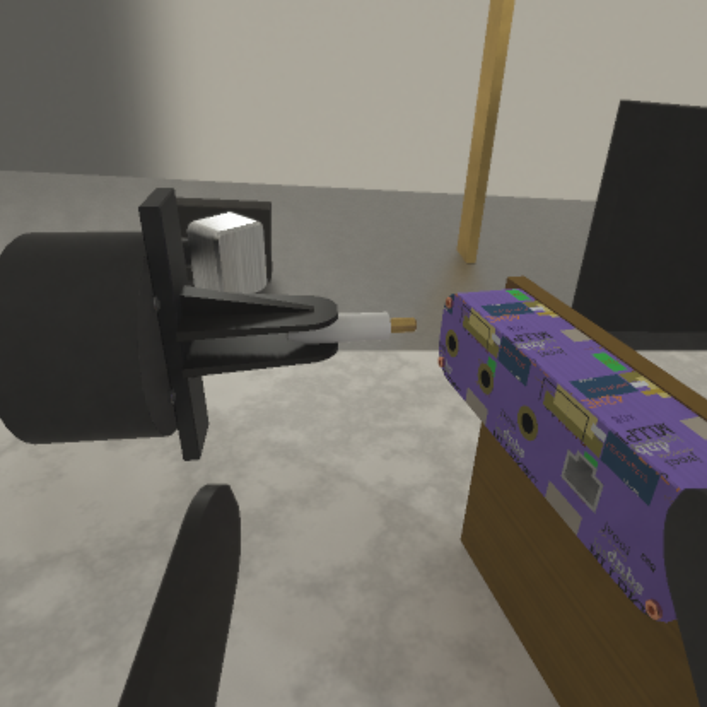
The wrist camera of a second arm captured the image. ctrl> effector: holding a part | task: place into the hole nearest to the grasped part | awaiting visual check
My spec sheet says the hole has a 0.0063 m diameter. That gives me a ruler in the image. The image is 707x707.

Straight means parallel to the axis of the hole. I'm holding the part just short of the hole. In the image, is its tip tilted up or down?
Down

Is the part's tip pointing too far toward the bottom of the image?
Yes

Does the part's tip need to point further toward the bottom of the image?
No

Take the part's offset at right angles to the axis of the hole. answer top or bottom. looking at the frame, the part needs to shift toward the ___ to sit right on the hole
bottom

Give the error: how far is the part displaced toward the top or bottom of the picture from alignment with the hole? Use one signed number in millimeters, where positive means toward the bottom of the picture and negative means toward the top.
-8.4 mm

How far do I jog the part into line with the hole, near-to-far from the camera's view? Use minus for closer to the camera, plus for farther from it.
+2.2 mm
